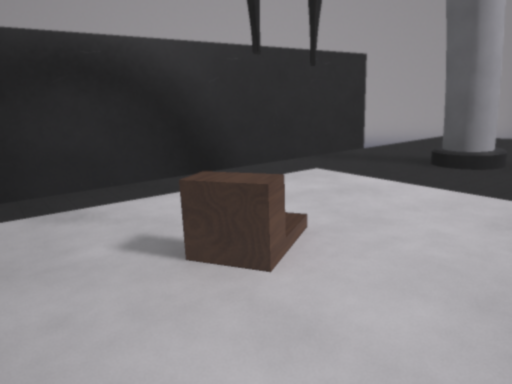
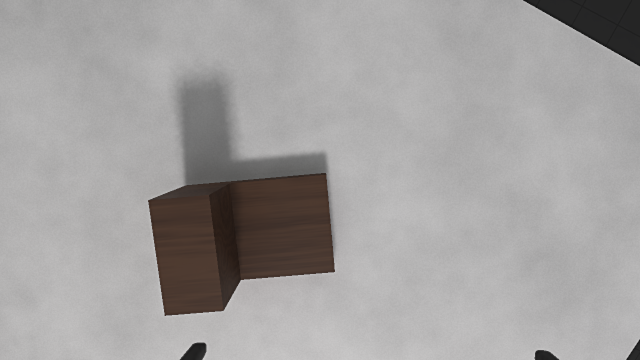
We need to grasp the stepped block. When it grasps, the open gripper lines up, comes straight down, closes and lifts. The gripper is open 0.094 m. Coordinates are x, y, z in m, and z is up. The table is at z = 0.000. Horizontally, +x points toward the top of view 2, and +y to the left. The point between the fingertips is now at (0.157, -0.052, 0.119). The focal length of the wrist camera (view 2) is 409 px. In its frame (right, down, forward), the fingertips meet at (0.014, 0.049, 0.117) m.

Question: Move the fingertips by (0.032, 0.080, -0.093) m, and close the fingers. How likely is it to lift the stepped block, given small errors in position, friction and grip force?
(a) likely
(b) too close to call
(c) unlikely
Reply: b
